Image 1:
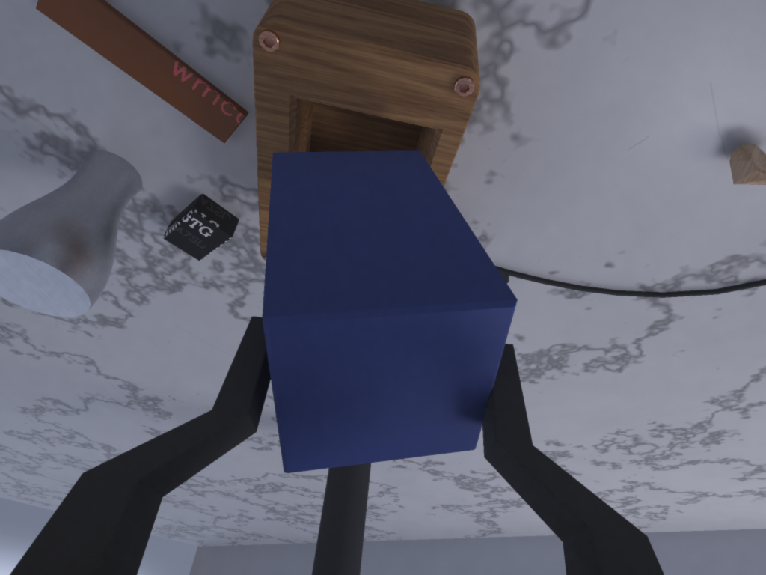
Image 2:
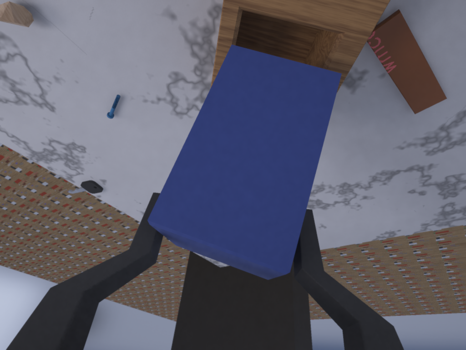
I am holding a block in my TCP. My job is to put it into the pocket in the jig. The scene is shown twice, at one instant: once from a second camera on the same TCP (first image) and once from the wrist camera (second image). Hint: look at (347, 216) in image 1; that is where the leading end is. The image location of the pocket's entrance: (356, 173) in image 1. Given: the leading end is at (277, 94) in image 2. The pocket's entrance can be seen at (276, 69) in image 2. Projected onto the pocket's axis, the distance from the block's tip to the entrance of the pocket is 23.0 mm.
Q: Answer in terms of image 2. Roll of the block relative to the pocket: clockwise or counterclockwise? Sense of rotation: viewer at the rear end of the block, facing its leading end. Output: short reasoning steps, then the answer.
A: Across its leading end, its midline runs from (234, 81) to (322, 106)
Matched to the pocket, that would run from (234, 78) to (320, 110)
So it's rolled about 7° counterclockwise
=> Counterclockwise
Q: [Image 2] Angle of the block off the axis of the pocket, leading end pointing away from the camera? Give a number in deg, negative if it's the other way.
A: -13
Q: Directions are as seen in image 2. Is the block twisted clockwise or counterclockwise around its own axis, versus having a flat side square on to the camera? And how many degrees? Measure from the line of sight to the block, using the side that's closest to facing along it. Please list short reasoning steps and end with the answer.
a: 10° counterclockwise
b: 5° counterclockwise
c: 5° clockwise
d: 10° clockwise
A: Across its leading end, its midline runs from (234, 81) to (322, 106)
Square to the camera, that would run from (234, 79) to (321, 109)
So it's rolled about 5° counterclockwise
=> b
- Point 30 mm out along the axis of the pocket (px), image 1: (345, 229)
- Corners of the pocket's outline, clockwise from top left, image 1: (295, 101), (435, 132), (404, 230), (291, 207)
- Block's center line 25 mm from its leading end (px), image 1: (356, 254)
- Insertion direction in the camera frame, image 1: [0.09, -0.78, 0.62]
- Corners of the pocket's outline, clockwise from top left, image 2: (242, 11), (339, 35), (301, 112), (225, 96)
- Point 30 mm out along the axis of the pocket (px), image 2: (276, 104)
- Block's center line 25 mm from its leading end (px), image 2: (262, 136)
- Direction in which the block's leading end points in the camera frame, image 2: [0.33, -0.87, 0.36]
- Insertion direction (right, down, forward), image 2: [0.09, -0.78, 0.62]
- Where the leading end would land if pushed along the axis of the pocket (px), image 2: (277, 68)
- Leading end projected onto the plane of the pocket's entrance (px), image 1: (356, 174)
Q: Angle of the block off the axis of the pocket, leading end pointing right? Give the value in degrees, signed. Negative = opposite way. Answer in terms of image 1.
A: -11
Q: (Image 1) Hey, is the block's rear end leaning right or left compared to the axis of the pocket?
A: Right
